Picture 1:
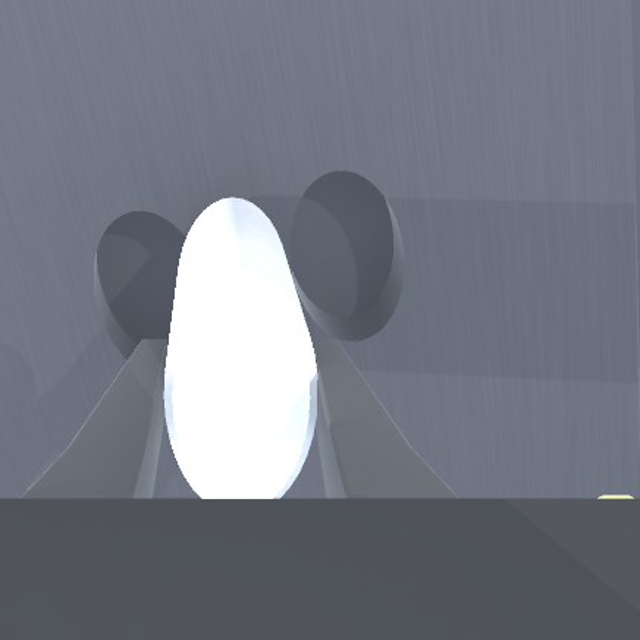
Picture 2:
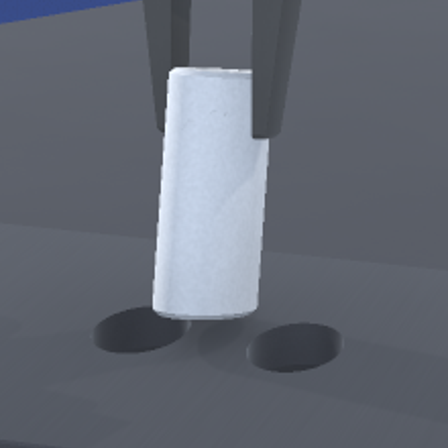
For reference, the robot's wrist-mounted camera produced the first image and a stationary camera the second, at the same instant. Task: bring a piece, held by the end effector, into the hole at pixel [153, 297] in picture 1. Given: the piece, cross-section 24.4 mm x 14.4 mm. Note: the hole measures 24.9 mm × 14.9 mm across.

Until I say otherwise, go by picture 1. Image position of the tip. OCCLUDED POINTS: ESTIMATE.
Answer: [233, 290]
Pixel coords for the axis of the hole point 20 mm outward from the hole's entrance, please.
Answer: [152, 374]
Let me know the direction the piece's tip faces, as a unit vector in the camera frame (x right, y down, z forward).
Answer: [-0.03, -0.25, 0.97]
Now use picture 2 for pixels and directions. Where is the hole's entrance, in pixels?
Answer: [141, 329]
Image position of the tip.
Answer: [204, 312]
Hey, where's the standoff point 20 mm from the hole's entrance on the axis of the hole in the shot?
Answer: [142, 210]
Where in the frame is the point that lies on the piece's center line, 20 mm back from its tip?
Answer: [213, 189]
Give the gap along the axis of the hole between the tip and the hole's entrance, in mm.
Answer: 4
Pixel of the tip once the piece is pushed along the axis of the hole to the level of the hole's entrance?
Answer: [204, 335]
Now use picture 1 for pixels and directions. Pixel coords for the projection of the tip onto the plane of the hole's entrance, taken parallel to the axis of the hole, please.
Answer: [231, 277]
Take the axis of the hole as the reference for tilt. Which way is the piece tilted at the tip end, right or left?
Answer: Right
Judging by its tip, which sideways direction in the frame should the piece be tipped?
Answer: Left
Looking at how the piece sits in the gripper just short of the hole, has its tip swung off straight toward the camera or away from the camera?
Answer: Its tip has swung 11° away from the camera.
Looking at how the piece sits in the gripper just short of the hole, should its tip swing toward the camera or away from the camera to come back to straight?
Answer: Its tip should swing 11° toward the camera.
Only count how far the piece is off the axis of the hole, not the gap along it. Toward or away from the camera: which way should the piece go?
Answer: Away from the camera
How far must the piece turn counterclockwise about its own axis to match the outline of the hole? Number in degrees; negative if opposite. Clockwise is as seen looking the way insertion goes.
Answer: 11
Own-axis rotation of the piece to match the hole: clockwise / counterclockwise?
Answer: Counterclockwise
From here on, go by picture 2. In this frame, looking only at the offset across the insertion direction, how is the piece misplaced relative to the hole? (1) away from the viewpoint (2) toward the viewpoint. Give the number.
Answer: 2
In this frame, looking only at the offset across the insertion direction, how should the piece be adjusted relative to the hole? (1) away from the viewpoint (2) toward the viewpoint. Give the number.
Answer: 1
